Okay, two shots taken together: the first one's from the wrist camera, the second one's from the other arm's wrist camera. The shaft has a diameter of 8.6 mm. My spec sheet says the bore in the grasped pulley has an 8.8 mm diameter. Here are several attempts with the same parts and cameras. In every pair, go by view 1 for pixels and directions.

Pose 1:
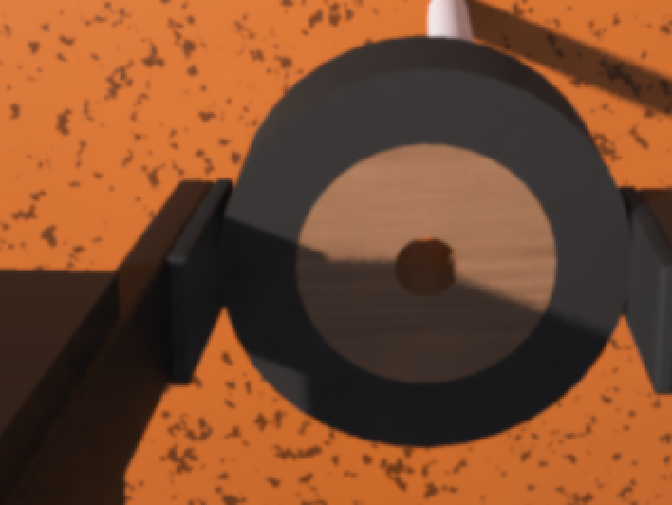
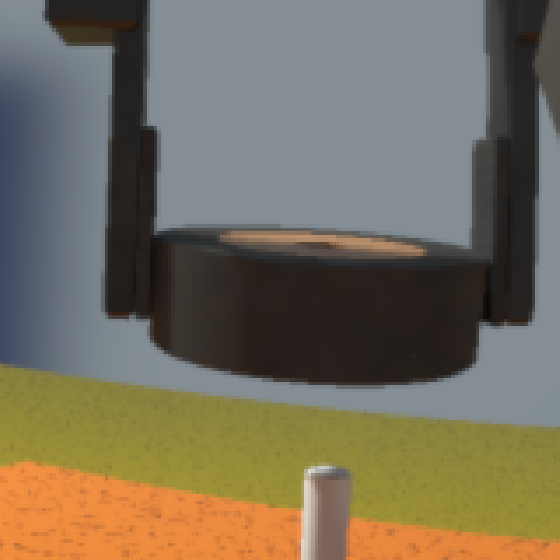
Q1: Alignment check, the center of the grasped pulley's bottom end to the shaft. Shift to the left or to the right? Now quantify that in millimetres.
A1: right, 6 mm
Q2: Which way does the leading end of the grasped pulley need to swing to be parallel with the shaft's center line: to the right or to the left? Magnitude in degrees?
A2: right, 2°
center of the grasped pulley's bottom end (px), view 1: [422, 213]
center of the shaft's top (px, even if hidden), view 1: [455, 105]

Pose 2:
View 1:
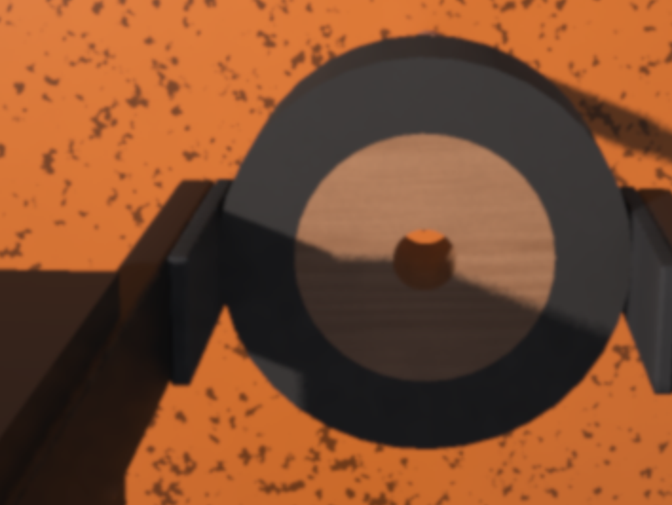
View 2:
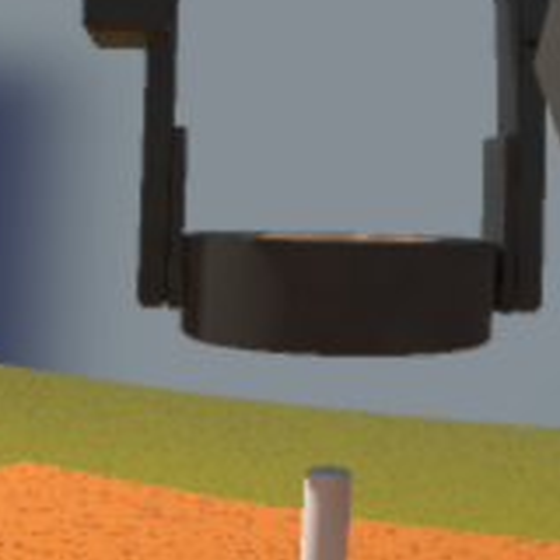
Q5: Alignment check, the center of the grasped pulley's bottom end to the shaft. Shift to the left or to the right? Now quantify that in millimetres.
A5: 0 mm
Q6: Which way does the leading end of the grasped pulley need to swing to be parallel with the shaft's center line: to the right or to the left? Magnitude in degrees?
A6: 0°
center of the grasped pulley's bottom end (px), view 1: [425, 215]
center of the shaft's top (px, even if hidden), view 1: [426, 167]

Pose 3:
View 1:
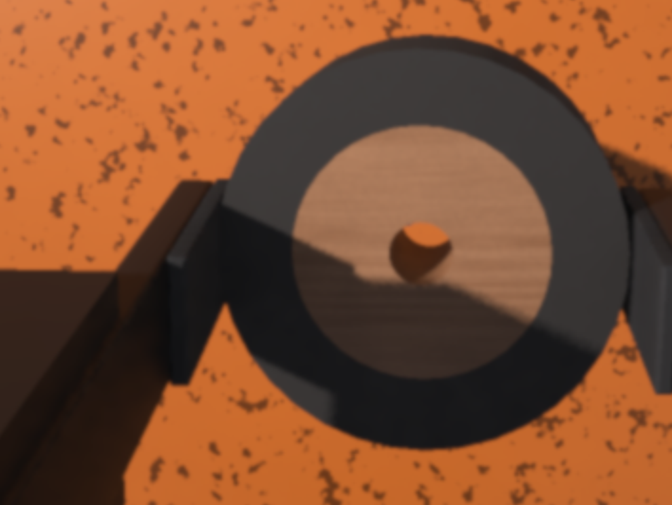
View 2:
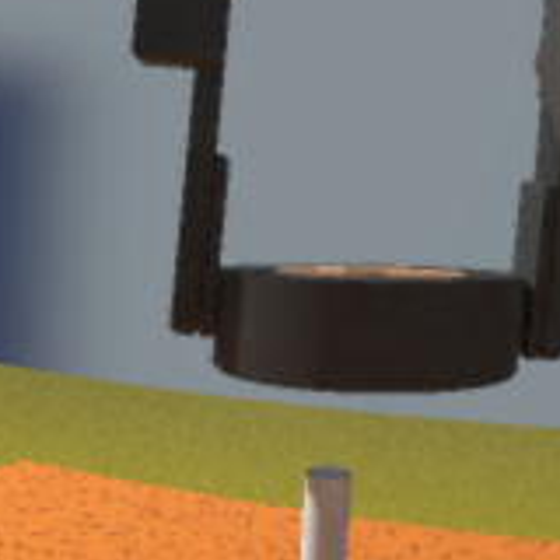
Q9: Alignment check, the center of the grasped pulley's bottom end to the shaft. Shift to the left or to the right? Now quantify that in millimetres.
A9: left, 5 mm
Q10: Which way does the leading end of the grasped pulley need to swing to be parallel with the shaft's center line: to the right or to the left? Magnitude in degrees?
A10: 0°
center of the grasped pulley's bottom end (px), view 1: [429, 217]
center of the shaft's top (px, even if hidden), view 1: [400, 203]
